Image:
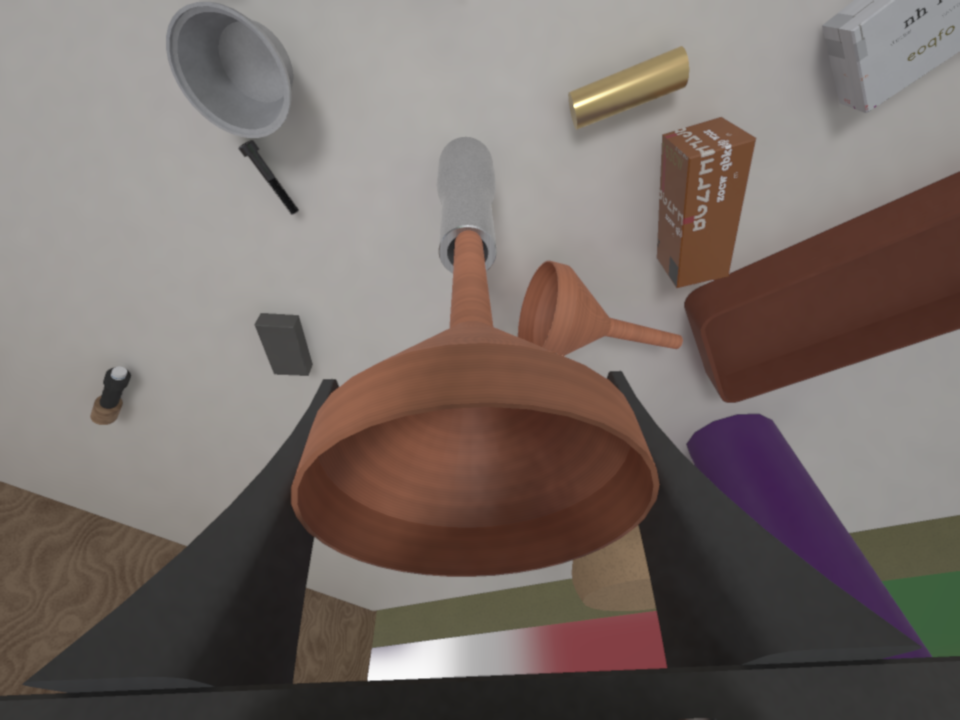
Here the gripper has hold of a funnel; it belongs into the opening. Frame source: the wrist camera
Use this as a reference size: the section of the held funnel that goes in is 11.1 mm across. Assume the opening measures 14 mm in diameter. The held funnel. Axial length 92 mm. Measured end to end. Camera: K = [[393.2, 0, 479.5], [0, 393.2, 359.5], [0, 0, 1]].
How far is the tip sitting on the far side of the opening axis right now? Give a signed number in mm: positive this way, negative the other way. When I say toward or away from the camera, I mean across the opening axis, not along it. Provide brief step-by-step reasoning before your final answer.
Tip at (468, 243), opening at (467, 253)
Gap along the axis ≈ 0.7 mm
Pushed straight in, it lands at (468, 242)
Its miss has a component of 11.0 px to the near side
Scale that way ≈ 2.71 px/mm
Offset = 11.0 / 2.71 = 4.1 mm
So: -4.1

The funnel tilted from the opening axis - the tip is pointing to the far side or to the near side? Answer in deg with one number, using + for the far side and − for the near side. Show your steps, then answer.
If it were straight, the funnel would be seen about 29° from end-on
It's seen about 27° from end-on
Its tail end leans 29 - 27 = 2° to the near side, so its tip points to the far side
So: 2

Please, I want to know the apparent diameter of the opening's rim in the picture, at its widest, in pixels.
41 px

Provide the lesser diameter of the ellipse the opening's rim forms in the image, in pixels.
37 px

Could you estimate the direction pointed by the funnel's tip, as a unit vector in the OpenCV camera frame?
[-0.04, -0.69, 0.72]

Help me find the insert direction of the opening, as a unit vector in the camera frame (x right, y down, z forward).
[-0.03, -0.71, 0.70]

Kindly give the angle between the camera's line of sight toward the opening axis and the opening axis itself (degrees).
30°
